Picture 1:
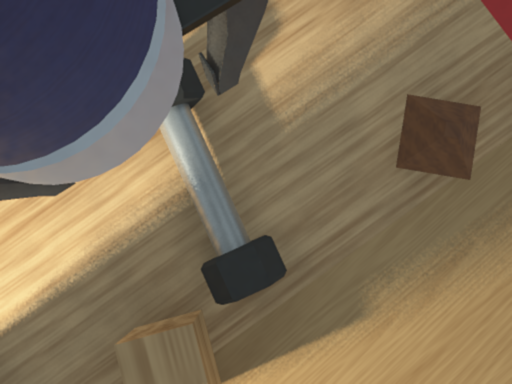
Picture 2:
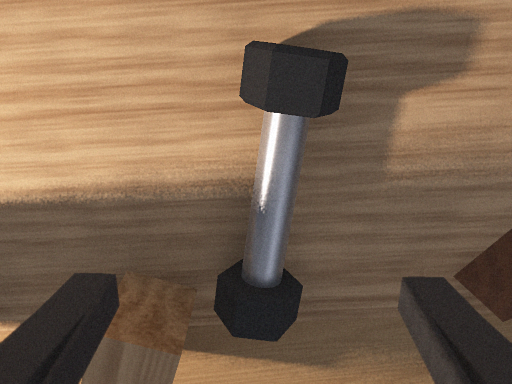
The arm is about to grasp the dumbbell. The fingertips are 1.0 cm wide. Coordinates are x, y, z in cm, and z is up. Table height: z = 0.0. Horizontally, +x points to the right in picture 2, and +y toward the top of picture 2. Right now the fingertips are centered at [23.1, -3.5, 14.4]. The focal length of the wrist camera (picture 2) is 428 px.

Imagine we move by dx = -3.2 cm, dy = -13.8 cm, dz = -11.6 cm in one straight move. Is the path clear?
No.

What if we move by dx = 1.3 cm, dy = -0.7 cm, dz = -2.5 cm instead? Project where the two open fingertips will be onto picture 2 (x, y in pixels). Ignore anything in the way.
[183, 264] and [413, 267]

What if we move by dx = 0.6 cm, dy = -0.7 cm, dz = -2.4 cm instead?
[162, 266] and [393, 268]

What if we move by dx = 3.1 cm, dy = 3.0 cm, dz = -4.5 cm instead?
[239, 143] and [461, 145]
